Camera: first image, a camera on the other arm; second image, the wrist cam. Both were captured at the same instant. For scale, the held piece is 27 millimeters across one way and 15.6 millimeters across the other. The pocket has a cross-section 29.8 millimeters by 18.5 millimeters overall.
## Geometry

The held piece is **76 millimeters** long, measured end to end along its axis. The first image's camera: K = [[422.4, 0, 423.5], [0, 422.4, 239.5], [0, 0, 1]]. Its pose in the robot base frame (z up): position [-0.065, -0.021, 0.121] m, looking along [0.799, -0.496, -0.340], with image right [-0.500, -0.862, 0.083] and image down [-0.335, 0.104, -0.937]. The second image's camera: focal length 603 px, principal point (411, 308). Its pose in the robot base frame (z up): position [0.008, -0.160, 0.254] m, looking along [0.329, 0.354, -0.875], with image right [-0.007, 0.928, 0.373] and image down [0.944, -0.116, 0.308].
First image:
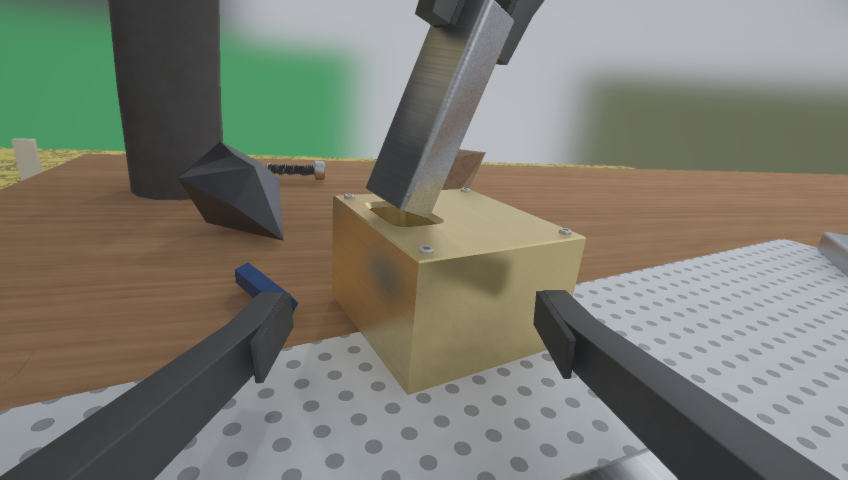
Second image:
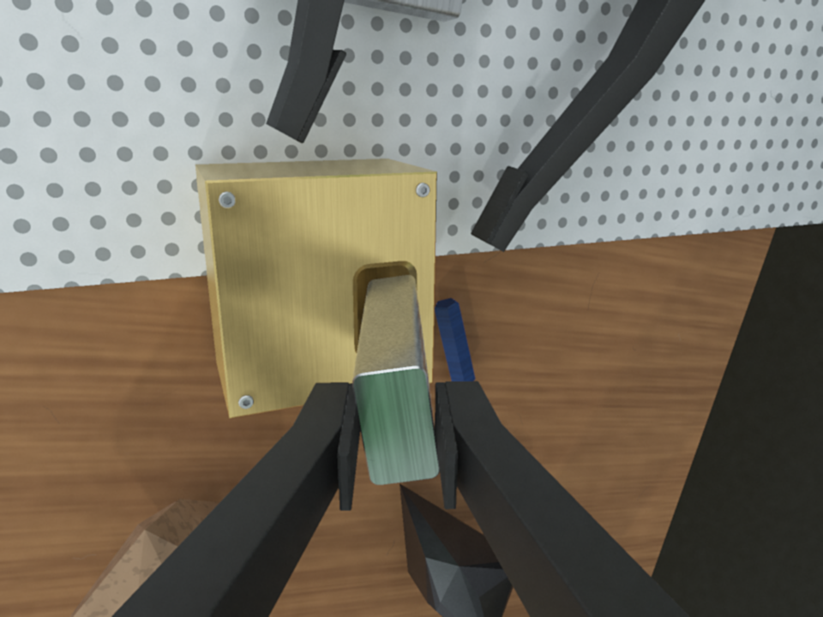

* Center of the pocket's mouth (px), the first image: (402, 212)
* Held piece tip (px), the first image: (396, 203)
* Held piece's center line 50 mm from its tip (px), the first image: (448, 78)
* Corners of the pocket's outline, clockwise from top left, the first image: (365, 203), (405, 201), (442, 221), (398, 226)
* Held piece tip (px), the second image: (396, 316)
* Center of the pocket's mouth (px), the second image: (385, 311)
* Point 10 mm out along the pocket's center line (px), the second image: (396, 320)
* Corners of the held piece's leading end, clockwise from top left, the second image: (366, 280), (414, 273), (425, 350), (379, 356)
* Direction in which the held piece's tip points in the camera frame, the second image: [-0.02, -0.30, 0.95]
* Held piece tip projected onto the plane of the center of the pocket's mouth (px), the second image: (392, 312)
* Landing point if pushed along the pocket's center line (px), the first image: (395, 212)
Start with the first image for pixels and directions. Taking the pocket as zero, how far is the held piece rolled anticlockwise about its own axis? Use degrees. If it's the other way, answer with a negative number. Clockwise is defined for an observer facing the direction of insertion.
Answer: 7.9
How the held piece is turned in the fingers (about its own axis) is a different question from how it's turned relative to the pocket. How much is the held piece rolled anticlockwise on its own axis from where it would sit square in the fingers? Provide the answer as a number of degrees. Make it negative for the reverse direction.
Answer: 7.9
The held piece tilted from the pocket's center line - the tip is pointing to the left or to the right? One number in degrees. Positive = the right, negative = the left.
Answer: -18.7
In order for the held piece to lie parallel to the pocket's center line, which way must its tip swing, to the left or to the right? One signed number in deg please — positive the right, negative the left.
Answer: 18.7
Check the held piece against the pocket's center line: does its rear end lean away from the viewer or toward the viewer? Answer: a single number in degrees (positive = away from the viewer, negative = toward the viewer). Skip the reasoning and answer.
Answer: 8.5
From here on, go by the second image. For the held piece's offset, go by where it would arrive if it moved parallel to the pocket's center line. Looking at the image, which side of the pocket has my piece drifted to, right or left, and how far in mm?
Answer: Right, 2.5 mm
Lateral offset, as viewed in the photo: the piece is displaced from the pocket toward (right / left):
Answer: Right
